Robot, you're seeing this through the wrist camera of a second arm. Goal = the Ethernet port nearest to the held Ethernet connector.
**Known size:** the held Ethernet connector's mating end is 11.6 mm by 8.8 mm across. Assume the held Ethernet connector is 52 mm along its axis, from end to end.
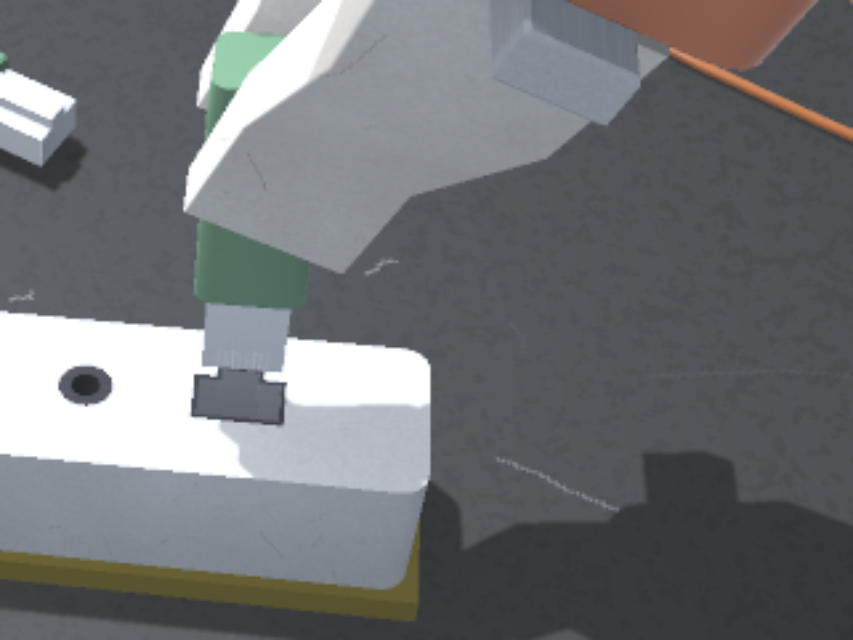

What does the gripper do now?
It's lined up and straight, so guide it straight in.
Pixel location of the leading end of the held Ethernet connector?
(243, 353)
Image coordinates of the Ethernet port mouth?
(238, 399)
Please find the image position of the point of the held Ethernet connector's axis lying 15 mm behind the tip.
(251, 278)
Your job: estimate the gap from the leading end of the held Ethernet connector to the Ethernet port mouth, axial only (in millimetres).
9.8
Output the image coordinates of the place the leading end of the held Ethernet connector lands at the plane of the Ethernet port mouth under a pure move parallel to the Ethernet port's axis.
(237, 399)
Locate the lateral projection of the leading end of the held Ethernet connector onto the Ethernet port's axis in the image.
(244, 354)
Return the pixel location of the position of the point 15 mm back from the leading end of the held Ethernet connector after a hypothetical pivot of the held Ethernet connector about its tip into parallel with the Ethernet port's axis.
(252, 278)
